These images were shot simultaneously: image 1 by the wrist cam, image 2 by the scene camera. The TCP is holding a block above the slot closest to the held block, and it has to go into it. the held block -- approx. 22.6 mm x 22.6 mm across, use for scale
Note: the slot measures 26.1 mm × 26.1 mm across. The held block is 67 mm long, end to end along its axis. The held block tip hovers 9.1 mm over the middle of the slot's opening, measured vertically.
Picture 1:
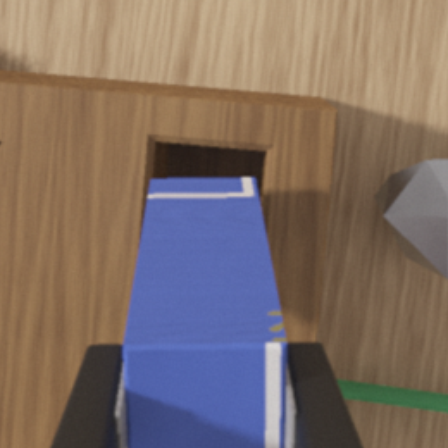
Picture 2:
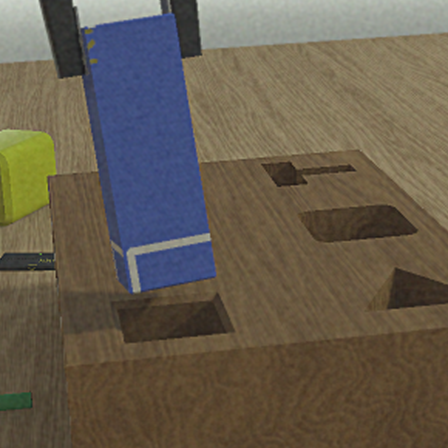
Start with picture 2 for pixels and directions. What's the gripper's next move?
Tilt the block's back end 6° right and 10° closer to the camera, pivoting on its leading end. Roll it 5° clockwise, as seen from its back end. Shift the block 3.3 mm closer to the camera. Then slide it straight in.
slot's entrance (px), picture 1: (205, 202)
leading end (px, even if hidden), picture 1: (203, 225)
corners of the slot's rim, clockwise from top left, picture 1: (154, 142), (267, 152), (257, 263), (145, 252)
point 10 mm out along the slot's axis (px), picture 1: (202, 211)
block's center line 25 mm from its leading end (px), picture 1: (204, 278)
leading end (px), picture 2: (165, 279)
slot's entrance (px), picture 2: (170, 316)
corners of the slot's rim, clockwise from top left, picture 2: (116, 303), (212, 294), (227, 330), (124, 340)
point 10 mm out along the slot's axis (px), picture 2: (168, 280)
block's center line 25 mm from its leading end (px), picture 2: (150, 185)
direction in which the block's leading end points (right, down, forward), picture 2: [0.16, 0.98, 0.14]
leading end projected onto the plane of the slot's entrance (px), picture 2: (167, 312)
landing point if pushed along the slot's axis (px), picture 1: (206, 217)
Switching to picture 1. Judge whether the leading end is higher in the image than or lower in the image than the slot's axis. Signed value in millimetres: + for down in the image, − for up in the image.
+3.4
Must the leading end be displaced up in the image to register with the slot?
yes
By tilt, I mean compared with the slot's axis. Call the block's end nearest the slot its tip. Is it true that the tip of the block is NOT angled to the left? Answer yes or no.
no
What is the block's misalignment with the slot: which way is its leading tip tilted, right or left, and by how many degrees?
Left, 4 degrees
